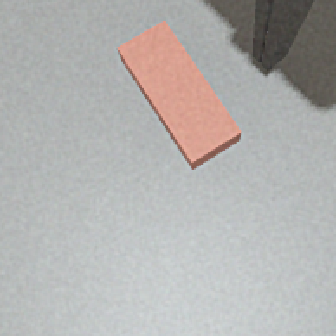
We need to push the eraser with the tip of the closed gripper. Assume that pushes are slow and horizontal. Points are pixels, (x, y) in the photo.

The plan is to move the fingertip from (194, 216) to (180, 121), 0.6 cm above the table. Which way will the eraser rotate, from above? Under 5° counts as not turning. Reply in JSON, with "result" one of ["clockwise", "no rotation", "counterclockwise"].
{"result": "no rotation"}
